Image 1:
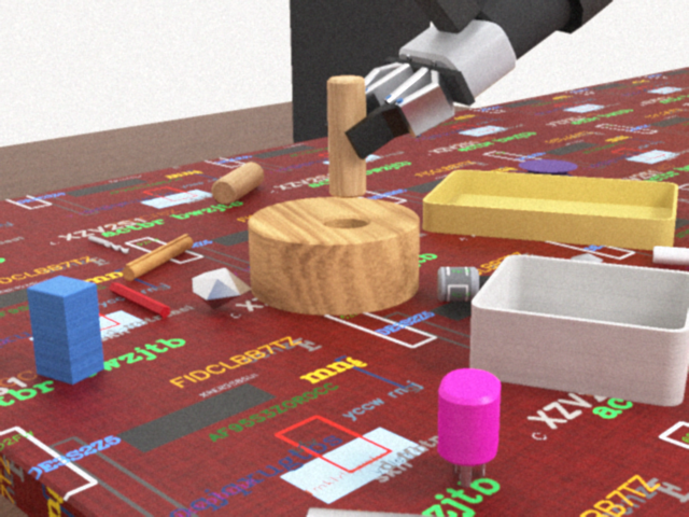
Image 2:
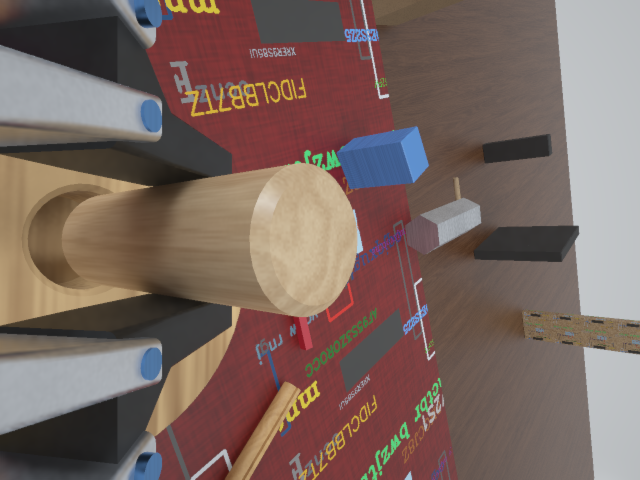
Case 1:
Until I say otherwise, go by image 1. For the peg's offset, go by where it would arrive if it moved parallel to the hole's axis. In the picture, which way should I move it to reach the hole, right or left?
left
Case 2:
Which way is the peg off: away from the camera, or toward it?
away
